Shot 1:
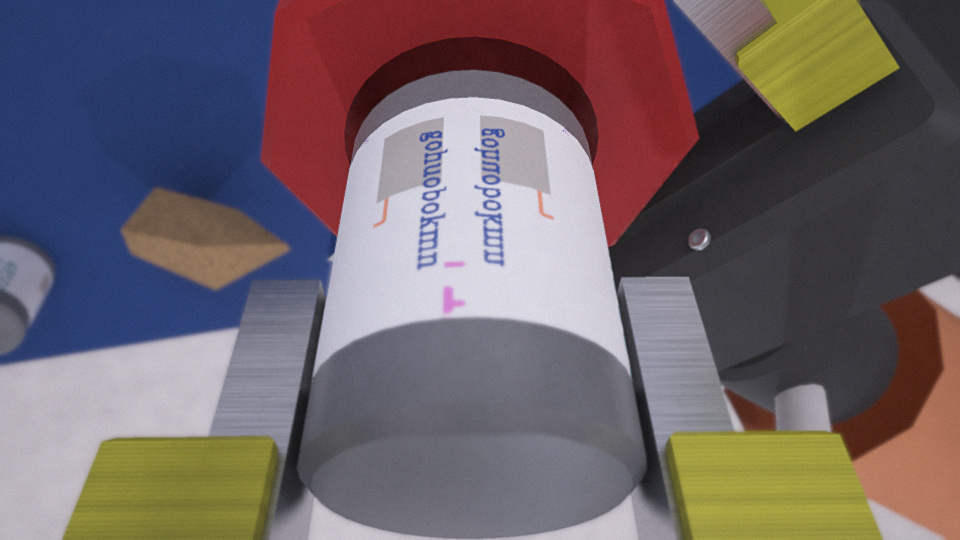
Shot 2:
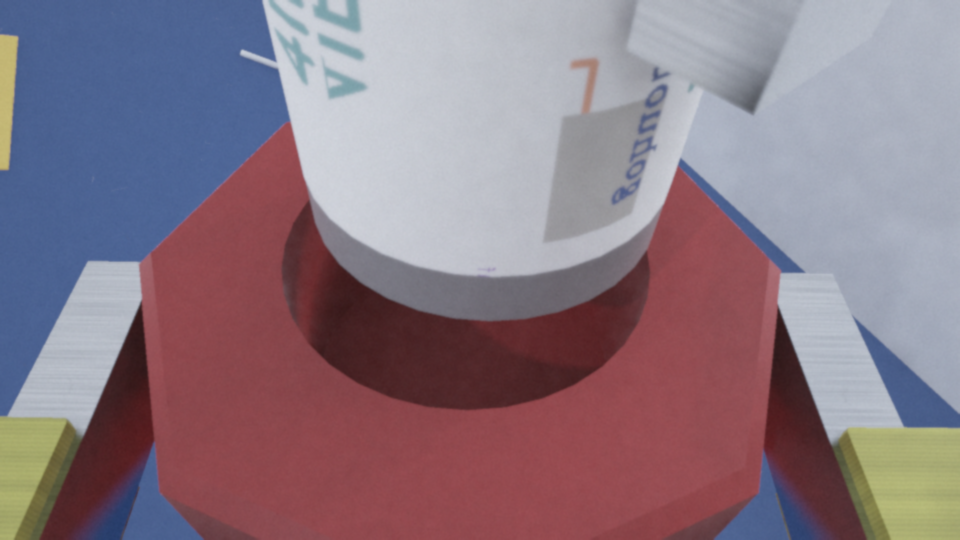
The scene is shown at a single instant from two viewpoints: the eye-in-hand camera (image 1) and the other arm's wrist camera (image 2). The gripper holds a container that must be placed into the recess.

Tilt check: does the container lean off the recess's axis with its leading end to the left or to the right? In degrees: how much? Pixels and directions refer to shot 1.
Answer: 0°
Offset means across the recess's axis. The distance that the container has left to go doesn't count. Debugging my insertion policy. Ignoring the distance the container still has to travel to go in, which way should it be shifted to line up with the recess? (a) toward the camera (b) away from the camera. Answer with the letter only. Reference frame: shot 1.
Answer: b
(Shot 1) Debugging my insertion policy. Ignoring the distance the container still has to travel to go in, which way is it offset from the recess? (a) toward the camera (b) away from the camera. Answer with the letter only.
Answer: a
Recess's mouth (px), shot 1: (471, 151)
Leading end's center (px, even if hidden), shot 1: (471, 165)
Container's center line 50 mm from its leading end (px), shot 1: (472, 411)
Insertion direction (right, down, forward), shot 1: [-0.01, -0.79, 0.62]
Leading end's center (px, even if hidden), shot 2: (484, 196)
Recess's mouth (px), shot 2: (467, 246)
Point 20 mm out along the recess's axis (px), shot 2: (469, 126)
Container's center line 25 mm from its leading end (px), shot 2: (494, 10)
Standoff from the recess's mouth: 8 mm
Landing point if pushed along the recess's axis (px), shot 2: (483, 236)
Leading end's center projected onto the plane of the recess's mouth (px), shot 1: (471, 139)
